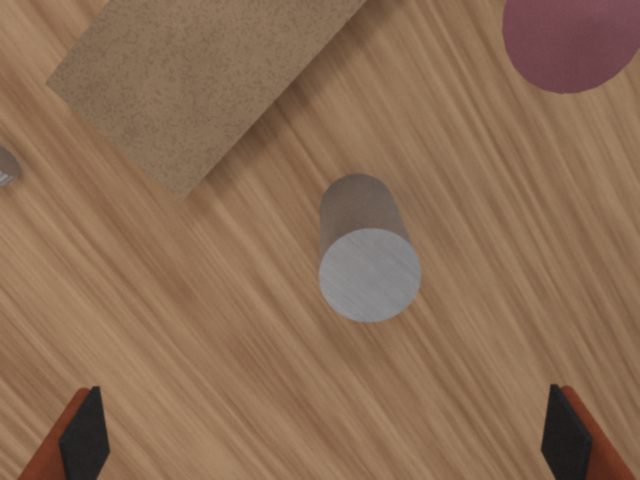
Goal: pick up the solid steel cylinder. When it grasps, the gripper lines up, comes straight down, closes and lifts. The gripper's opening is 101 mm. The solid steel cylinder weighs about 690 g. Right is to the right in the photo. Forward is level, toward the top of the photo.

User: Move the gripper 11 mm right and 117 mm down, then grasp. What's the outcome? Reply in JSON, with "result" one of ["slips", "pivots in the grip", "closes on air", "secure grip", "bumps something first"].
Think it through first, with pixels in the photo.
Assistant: Open fingertips: (228, 243) and (469, 241)
Their height above the table: 48 mm
Way in: clear.
The fingers overlap it by 35 mm from their tips.
Width at the pads: 36 mm
Once gripped, the pads press on it head-on.
Weight: about 690 g
Center of mass: (362, 238), 0 mm horizontally from the middle of where it's gripped
The pads can hold that.
Answer: {"result": "secure grip"}
